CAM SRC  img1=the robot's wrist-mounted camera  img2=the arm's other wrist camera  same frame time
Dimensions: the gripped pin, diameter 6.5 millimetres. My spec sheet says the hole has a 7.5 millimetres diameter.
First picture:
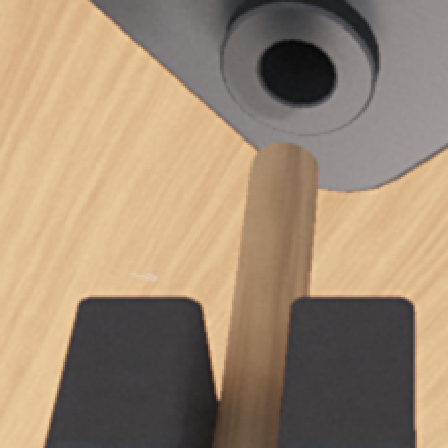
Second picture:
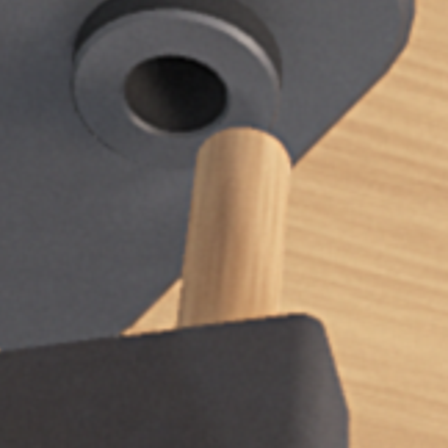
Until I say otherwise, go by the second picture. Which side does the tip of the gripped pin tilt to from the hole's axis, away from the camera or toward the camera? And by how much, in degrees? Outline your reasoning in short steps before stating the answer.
If it were straight, the gripped pin would be seen about 44° from end-on
It's seen about 38° from end-on
Its tail end leans 44 - 38 = 6° toward the camera, so its tip points away from the camera
Answer: Away, 6°

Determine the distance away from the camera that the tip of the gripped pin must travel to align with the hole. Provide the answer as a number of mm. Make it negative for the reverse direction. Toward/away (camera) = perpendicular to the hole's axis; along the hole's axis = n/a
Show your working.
The second picture: tip at (243, 165), hole at (175, 97)
The first picture: tip at (285, 169), hole at (296, 74)
Let g be the gap along the axis, d the offset away from the second picture's camera, and s the offset to the right in the second picture
s ≈ 5.1 mm
In the second picture it looks 4.1 mm out along the axis: 0.67 g + 0.74 d - 0.02 s = 4.1
In the first picture it looks 1.4 mm across the axis (right is positive): -1.0 d - 0.02 s = 1.4
Solving: g = 7.9 mm, d = -1.5 mm
Answer: +1.5

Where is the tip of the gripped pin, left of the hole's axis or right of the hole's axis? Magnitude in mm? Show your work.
Tip at (243, 165), hole at (175, 97)
Gap along the axis ≈ 8.0 mm
Pushed straight in, it lands at (247, 88)
Its miss has a component of 71.5 px right
Scale that way ≈ 13.95 px/mm
Offset = 71.5 / 13.95 = 5.1 mm
Answer: Right, 5.1 mm
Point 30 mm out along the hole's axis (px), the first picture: (237, 286)
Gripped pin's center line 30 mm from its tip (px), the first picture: (259, 403)
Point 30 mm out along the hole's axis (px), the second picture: (146, 420)
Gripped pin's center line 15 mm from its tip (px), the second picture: (228, 311)
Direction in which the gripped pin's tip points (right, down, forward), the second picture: [0.00, -0.74, 0.68]
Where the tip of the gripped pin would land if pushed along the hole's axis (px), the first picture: (298, 119)

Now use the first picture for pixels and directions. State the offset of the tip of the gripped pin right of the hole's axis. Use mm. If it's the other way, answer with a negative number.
+1.3

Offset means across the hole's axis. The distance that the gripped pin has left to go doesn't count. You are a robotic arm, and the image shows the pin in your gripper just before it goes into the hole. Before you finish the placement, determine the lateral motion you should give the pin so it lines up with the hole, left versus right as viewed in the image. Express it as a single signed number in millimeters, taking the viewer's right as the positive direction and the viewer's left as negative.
-1.3 mm

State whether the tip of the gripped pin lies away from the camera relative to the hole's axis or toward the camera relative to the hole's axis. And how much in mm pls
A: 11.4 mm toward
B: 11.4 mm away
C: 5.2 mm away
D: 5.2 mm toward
C

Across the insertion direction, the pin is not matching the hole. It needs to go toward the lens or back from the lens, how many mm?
Toward the lens, 5.2 mm.
